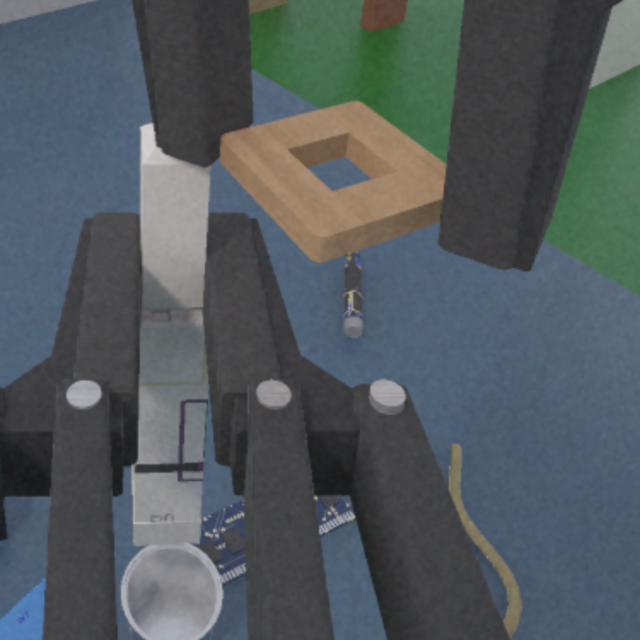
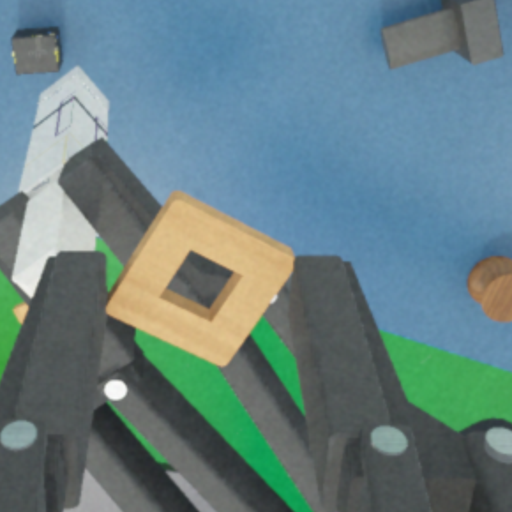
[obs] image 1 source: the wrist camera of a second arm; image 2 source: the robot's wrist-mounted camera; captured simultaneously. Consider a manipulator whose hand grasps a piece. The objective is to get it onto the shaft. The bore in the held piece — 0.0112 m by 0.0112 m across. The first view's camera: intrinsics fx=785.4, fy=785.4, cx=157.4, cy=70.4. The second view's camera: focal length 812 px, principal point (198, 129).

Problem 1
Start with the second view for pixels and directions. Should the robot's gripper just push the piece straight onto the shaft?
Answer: Not yet. Twist the piece 22° clockwise, as seen from its rear end. Move the piece 27 mm left and 2 mm to the far side. Then slide it straight on.
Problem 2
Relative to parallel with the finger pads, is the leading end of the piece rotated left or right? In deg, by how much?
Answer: 4° left
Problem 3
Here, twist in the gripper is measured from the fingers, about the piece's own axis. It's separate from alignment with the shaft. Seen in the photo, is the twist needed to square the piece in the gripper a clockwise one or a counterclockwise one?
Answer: It's a counterclockwise twist.
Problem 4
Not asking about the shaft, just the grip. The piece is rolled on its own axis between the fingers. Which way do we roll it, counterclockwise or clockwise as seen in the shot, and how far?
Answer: Counterclockwise, 29°
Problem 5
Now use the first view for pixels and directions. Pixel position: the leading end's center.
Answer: (337, 185)
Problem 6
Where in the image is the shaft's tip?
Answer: (174, 134)
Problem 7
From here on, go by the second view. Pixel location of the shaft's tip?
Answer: (52, 287)
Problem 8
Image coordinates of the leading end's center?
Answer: (199, 274)
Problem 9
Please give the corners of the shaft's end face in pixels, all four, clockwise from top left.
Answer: (26, 285), (54, 265), (78, 289), (50, 309)
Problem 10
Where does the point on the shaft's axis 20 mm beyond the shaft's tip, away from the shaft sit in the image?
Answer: (44, 355)
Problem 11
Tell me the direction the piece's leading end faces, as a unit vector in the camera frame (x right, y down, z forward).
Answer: [-0.08, -0.34, 0.94]
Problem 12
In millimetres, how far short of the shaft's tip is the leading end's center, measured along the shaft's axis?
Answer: 1 mm
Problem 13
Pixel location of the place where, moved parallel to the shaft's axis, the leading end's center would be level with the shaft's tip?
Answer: (198, 271)
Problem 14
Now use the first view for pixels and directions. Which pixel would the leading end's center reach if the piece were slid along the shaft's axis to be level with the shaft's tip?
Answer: (336, 189)
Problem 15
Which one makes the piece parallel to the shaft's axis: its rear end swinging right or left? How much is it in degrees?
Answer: 1° right
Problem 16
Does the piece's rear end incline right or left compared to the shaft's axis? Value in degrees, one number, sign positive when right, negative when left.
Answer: -1
